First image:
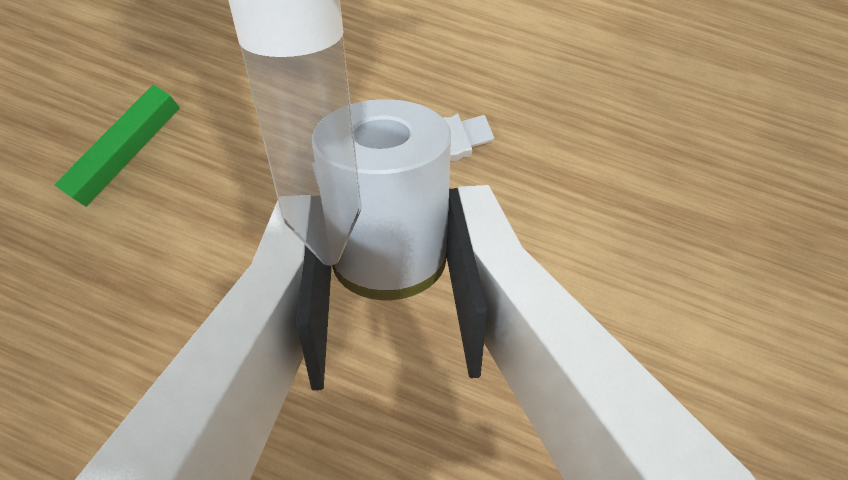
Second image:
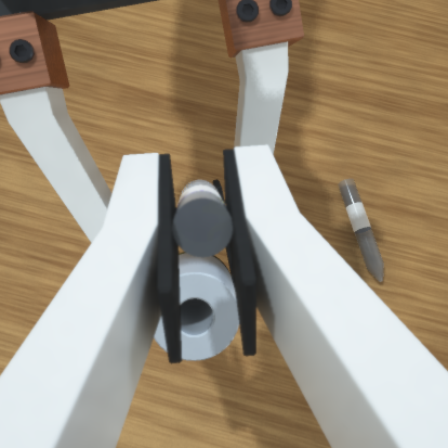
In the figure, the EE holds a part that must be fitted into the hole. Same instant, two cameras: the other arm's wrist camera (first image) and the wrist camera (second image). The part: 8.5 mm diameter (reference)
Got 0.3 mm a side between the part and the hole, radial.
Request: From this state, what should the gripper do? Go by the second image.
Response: Shift the part 1 mm to the left and 29 mm toward the bottom of the picture. Then push it straight in.
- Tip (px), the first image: (330, 258)
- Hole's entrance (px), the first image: (381, 131)
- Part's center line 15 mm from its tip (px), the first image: (311, 151)
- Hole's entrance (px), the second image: (194, 317)
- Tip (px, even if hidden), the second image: (199, 196)
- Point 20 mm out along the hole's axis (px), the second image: (194, 347)
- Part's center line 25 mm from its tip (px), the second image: (200, 207)
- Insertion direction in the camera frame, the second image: [-0.08, -0.12, 0.99]
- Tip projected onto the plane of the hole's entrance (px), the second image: (199, 195)
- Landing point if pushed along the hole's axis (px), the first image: (330, 259)
